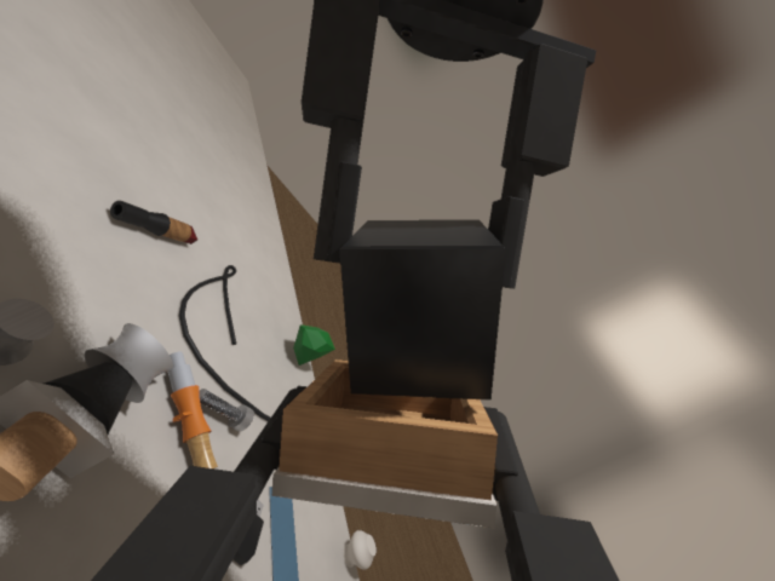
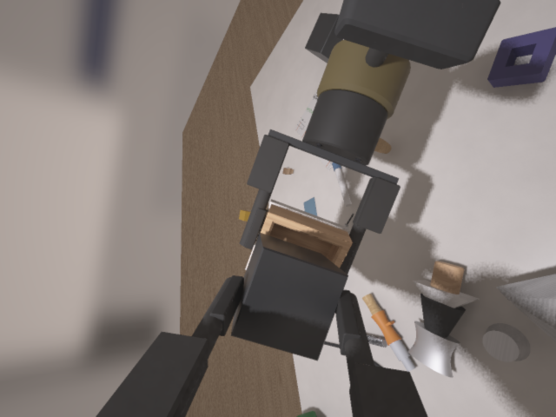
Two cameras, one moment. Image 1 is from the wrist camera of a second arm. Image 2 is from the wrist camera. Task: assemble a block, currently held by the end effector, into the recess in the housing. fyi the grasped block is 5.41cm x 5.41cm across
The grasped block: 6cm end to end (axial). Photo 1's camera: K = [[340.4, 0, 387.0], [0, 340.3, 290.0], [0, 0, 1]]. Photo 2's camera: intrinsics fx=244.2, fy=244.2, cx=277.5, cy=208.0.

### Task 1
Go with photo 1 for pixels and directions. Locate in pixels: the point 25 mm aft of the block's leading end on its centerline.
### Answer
[420, 311]

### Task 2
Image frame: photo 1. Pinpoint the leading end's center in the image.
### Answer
[420, 360]

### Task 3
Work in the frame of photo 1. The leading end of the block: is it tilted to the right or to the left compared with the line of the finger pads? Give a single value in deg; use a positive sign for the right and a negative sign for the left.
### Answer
13

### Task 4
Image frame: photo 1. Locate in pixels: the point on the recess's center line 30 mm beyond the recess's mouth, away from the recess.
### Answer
[400, 320]

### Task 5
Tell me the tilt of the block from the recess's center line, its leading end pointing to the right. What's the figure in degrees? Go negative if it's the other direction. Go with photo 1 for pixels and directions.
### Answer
4

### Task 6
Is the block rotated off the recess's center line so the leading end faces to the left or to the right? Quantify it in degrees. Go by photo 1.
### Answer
4° right

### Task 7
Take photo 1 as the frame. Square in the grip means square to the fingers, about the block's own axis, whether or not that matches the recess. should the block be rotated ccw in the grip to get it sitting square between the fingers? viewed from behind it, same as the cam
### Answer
yes

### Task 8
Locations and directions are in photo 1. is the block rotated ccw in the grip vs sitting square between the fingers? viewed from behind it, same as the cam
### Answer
no

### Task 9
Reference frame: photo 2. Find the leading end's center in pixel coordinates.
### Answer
[279, 273]

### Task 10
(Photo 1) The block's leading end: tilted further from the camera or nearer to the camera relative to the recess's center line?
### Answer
further

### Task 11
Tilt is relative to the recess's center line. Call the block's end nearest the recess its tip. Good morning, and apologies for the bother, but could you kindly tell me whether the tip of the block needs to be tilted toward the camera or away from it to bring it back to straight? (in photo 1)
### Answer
Toward

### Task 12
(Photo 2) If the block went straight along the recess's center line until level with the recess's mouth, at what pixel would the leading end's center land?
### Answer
[280, 266]

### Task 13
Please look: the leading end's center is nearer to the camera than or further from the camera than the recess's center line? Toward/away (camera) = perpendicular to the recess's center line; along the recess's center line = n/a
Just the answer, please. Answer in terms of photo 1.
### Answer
further

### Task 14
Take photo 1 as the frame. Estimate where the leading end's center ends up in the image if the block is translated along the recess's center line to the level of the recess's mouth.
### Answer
[418, 385]

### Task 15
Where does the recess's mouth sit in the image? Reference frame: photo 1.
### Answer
[395, 387]

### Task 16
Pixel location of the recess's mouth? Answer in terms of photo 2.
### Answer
[294, 264]

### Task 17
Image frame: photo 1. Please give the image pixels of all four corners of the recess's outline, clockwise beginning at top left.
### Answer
[345, 364], [453, 375], [470, 421], [311, 402]

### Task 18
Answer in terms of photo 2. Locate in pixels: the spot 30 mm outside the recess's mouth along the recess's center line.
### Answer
[293, 285]

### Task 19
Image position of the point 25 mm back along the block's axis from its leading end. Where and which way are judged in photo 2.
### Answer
[283, 284]

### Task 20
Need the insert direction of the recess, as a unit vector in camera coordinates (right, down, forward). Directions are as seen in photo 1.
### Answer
[-0.08, 1.00, 0.04]

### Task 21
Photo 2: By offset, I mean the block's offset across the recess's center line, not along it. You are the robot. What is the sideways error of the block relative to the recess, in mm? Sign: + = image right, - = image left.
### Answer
-11.6 mm

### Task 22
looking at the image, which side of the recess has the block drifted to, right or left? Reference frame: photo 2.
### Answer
left
